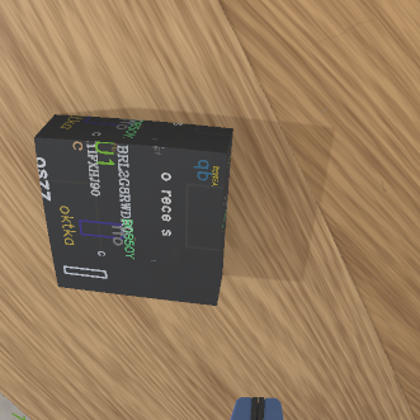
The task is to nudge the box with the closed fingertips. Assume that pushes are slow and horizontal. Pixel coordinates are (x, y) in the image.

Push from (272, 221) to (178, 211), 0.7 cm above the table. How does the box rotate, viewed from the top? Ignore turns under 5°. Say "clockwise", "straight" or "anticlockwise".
straight
